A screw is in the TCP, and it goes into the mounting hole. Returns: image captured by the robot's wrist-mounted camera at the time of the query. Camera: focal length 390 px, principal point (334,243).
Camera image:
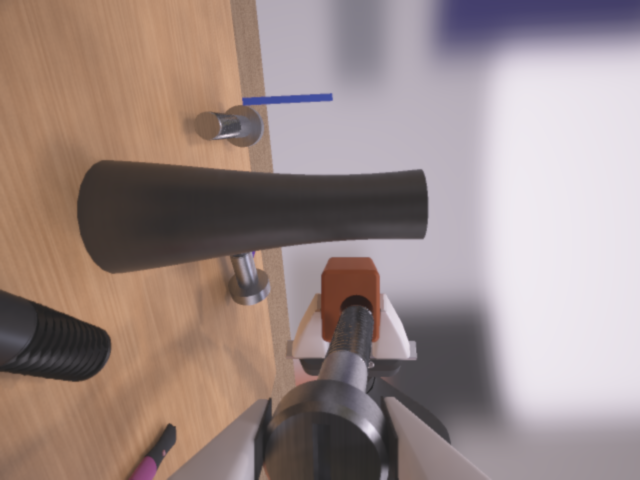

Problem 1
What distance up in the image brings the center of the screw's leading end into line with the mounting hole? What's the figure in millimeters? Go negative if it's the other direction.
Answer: 3
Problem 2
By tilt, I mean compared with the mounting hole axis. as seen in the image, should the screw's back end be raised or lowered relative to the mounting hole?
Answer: it should be raised.
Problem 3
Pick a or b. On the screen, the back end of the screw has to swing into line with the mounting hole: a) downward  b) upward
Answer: b
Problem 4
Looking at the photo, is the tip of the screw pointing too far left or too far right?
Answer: It's pointing too far right.
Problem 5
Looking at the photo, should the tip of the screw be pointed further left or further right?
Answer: It should be pointed further left.
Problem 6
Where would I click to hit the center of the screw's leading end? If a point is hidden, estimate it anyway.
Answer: (356,321)
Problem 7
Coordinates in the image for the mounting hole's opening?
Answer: (356,311)
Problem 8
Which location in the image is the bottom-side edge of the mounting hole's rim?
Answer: (356,328)
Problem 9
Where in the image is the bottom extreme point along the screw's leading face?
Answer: (356,336)
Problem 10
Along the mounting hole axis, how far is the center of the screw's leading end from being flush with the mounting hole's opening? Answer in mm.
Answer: Can't tell exactly from nearly end-on: roughly 0 to 25 mm. A side view would help.
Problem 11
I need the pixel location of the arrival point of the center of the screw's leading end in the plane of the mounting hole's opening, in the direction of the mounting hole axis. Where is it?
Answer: (356,315)
